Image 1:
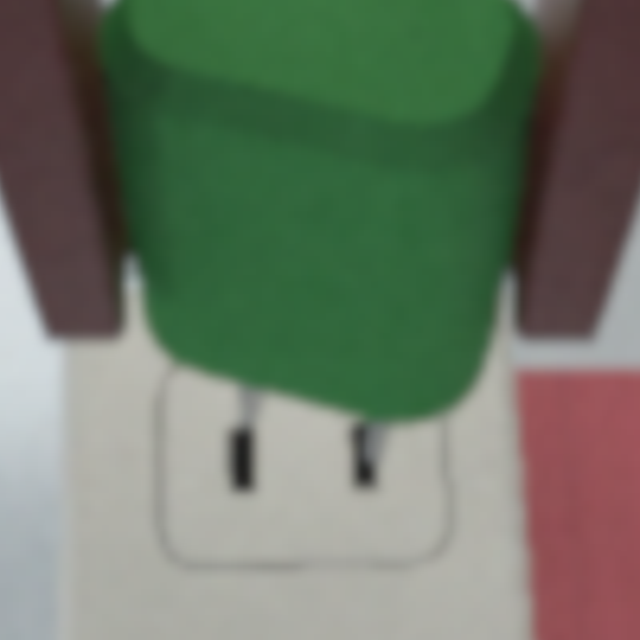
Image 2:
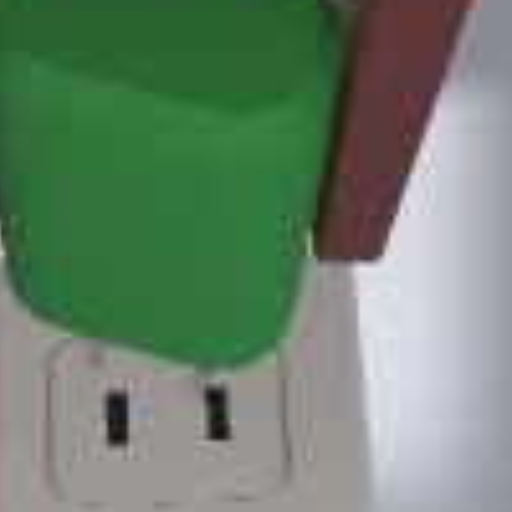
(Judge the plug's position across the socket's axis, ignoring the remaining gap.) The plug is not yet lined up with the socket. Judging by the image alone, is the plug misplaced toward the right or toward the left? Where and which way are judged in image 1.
Toward the right
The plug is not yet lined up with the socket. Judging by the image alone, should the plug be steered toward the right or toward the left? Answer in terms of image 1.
Toward the left
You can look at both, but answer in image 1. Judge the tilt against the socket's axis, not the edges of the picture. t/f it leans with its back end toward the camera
false
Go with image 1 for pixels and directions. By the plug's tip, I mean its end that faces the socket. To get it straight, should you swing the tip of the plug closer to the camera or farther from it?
farther
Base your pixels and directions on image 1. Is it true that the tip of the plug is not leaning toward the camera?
No
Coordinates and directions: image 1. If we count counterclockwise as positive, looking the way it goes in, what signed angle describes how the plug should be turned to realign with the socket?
20°
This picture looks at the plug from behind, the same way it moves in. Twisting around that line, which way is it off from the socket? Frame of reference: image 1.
Clockwise.
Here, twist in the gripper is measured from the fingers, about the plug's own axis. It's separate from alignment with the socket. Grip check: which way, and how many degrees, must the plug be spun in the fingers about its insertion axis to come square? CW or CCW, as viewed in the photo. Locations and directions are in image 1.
CCW 18°
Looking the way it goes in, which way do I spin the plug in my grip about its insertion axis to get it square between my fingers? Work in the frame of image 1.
Counterclockwise
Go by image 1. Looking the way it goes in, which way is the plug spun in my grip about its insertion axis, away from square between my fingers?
Clockwise
